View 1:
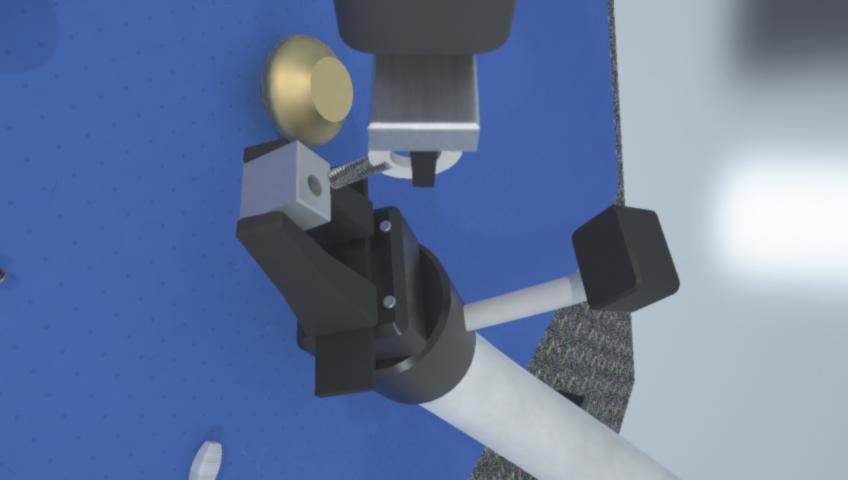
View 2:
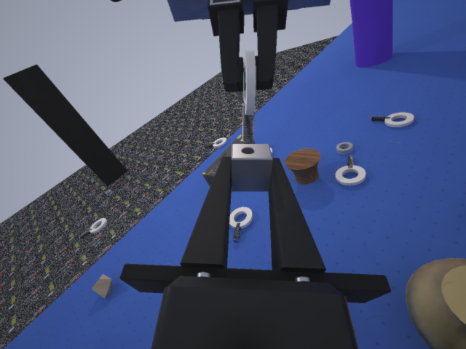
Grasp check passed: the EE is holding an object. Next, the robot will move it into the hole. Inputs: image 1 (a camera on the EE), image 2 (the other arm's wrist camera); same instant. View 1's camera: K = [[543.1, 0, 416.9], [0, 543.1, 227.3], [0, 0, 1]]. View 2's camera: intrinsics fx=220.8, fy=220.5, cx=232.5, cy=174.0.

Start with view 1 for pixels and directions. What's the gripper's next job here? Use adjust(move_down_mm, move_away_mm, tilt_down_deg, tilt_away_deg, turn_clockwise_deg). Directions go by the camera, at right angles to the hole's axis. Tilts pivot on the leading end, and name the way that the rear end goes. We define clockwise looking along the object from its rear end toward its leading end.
adjust(-0.3, 0.0, -1, 0, 0)
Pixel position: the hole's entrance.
(315, 185)
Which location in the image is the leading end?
(332, 179)
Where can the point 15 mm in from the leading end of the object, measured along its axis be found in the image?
(374, 163)
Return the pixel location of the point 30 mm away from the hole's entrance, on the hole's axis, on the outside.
(400, 151)
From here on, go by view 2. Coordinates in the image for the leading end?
(248, 140)
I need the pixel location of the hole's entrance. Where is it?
(248, 150)
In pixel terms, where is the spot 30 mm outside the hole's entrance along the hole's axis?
(250, 93)
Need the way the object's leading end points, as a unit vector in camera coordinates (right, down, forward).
[0.03, 0.79, 0.61]
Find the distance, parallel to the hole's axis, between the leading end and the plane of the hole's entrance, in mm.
6.2 mm
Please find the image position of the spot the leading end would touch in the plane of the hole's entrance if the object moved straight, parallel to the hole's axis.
(247, 150)
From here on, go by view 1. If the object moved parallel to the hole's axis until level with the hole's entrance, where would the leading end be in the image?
(316, 186)
